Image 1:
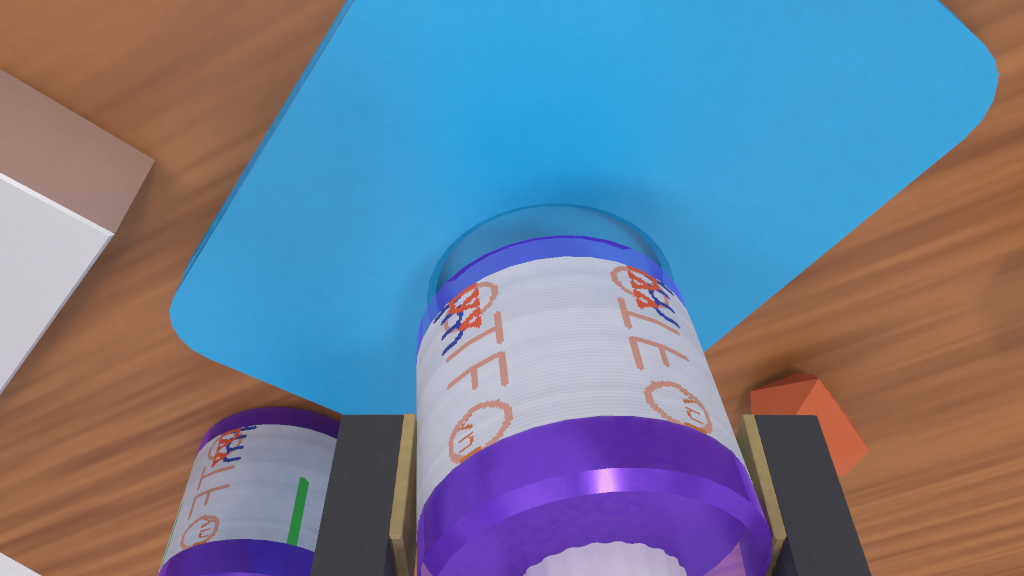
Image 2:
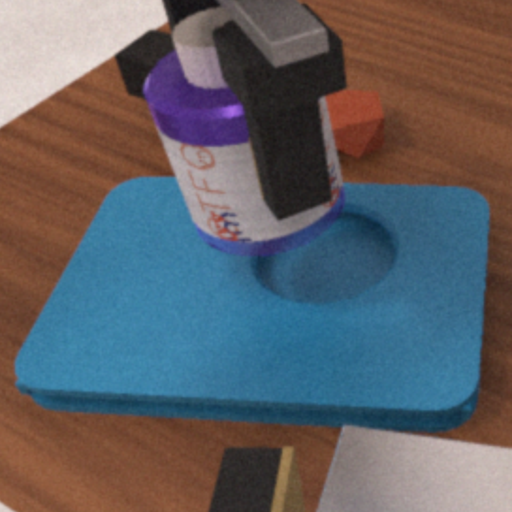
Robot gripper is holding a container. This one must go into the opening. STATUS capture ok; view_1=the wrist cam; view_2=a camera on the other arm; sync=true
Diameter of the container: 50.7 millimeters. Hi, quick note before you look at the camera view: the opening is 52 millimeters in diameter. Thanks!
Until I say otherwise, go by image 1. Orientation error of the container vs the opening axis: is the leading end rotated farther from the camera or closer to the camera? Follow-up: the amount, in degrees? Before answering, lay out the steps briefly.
If it were straight, the container would be seen about 45° from end-on
It's seen about 44° from end-on
Its tail end leans 45 - 44 = 1° closer to the camera, so its leading end points farther from the camera
Answer: 1° farther
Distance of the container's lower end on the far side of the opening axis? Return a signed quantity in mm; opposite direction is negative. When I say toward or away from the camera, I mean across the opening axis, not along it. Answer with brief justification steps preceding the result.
Image 1: leading end at (551, 338), opening at (550, 304)
Image 2: leading end at (271, 210), opening at (324, 249)
Let g be the gap along the axis, d the offset away from image 1's camera, and s the offset to the right in image 1
s ≈ -0.3 mm
In image 1 it looks 6.3 mm out along the axis: 0.68 g + 0.74 d = 6.3
In image 2 it looks -15.2 mm across the axis (right is positive): 0.92 d - 0.4 s = -15.2
Solving: g = 27.4 mm, d = -16.7 mm
Answer: -16.7
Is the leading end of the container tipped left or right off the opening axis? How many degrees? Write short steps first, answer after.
Leading end at (551, 338)
30 mm back along its center line: (574, 465)
If it were straight, that would be at (561, 468)
The difference has a component of 13.1 px right
At about 6.21 px/mm, that's 13.1 / 6.21 = 2.1 mm
Its tail end leans asin(2.1 / 30) = 4° that way, so its leading end points left
Answer: 4° left
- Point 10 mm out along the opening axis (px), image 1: (553, 335)
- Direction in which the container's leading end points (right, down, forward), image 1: [-0.09, -0.64, 0.77]
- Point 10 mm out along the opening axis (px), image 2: (321, 229)
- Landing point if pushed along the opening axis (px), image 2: (285, 269)
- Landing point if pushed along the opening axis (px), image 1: (544, 246)
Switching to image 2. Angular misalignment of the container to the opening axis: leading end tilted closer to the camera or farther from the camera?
Closer
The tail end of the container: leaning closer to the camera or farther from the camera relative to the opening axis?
Farther
